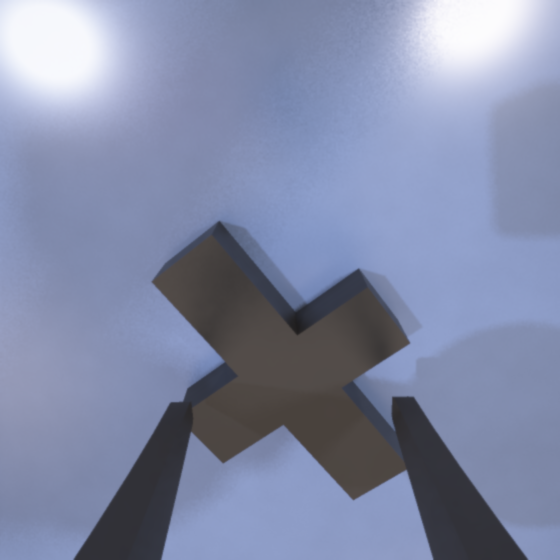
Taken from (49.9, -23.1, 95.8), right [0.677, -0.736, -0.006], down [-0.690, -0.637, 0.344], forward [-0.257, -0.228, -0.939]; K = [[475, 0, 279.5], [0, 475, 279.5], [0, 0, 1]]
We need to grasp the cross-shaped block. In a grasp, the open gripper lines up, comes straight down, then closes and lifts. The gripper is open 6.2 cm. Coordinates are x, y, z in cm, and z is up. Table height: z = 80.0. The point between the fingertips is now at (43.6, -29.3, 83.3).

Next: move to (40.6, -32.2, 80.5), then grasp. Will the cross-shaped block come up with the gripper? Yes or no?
No

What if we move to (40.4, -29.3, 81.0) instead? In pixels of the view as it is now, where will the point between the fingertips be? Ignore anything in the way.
(232, 424)

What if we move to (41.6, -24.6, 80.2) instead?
(155, 315)

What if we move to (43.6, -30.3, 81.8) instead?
(311, 399)

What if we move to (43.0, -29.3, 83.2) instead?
(279, 417)

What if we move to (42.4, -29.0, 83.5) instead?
(257, 428)
